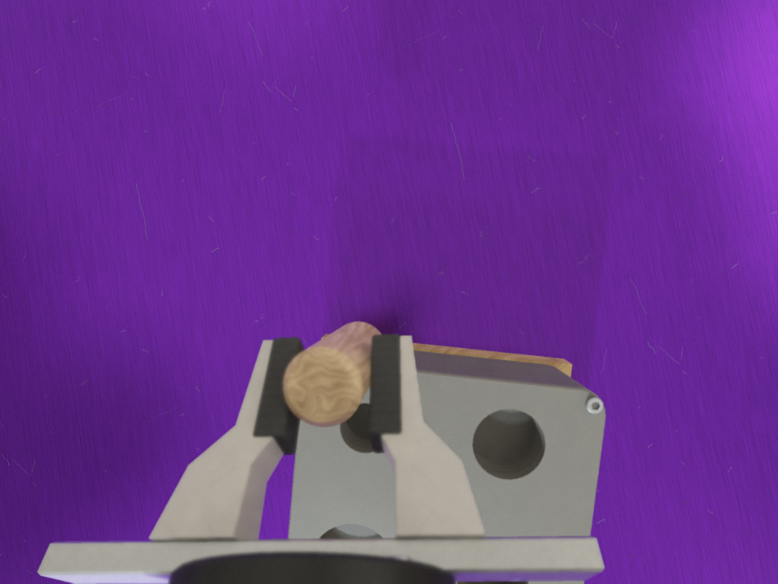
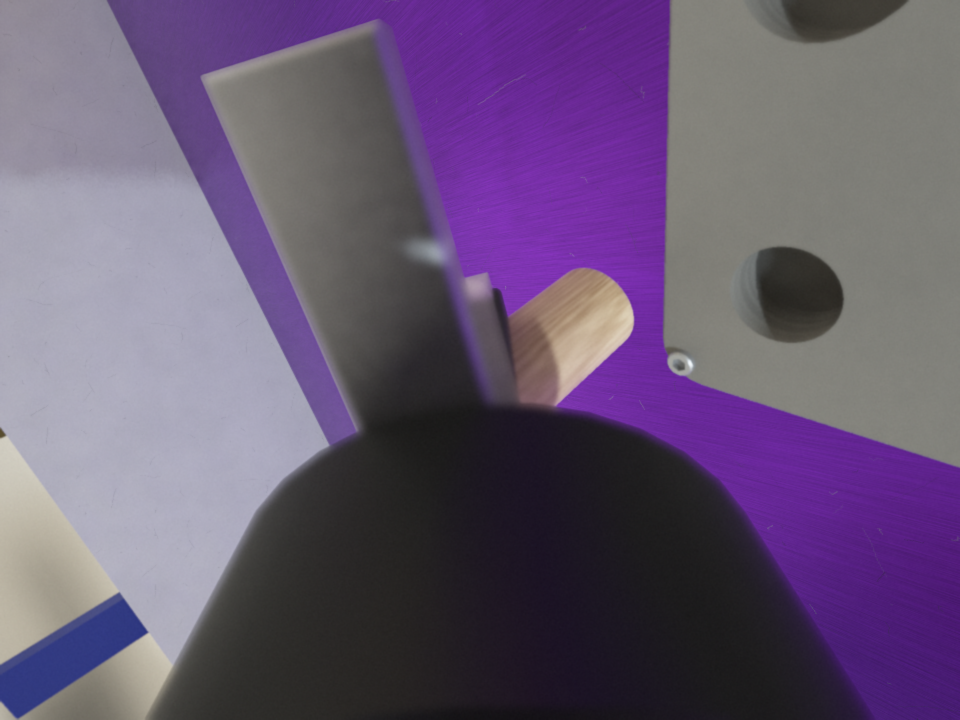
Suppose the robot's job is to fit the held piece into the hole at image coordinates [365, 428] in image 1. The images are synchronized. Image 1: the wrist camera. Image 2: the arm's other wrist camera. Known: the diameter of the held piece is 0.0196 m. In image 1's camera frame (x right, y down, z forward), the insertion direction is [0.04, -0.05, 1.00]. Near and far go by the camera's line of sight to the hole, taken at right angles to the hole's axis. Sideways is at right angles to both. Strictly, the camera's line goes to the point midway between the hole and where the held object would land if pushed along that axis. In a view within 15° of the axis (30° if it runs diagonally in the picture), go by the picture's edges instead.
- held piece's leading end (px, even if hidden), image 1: (359, 348)
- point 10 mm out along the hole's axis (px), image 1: (362, 438)
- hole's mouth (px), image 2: (782, 296)
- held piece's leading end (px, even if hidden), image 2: (598, 304)
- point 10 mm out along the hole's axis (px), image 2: (761, 319)
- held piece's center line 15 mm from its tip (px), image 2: (557, 338)
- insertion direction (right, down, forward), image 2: [0.70, -0.48, 0.54]
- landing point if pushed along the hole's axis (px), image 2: (627, 283)
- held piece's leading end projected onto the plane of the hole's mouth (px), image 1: (362, 342)

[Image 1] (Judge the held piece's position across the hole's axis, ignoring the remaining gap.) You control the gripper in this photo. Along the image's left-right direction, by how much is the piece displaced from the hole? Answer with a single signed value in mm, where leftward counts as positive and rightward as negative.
+13 mm

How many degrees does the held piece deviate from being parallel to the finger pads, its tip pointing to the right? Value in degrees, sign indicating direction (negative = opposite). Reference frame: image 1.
+3

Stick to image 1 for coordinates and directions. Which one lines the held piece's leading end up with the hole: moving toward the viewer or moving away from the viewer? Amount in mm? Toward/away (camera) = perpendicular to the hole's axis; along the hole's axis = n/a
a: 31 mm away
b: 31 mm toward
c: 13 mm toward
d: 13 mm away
a

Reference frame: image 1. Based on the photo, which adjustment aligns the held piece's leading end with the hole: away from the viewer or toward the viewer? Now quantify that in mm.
away, 31 mm

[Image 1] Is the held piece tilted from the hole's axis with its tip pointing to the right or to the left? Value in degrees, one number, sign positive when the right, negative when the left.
+3

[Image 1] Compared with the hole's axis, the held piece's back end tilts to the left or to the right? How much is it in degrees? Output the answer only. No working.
left, 3 deg

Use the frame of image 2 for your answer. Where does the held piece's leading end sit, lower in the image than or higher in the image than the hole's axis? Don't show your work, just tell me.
higher

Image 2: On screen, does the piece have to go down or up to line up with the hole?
Down
